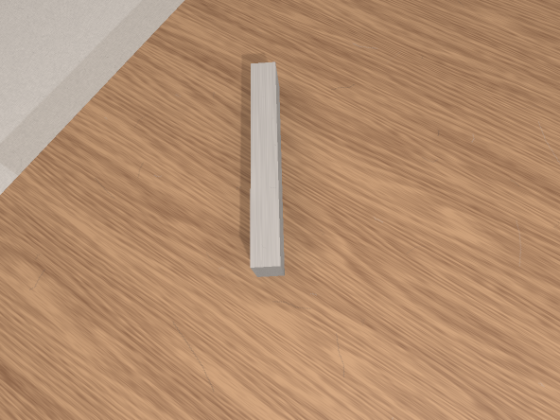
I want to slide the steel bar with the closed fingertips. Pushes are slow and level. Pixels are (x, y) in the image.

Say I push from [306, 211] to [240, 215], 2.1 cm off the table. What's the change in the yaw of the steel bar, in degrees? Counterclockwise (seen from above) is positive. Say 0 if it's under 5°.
-27
